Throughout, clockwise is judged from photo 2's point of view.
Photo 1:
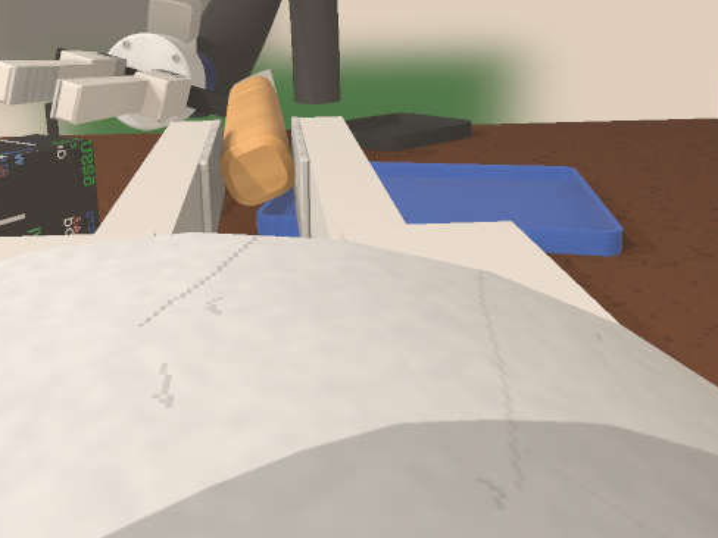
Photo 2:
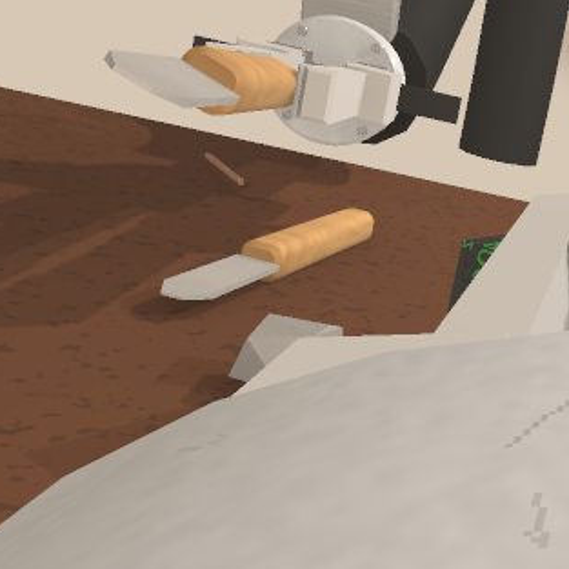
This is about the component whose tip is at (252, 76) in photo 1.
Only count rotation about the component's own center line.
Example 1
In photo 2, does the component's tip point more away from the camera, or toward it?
Toward

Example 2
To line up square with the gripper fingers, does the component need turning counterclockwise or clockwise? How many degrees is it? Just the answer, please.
22 deg counterclockwise
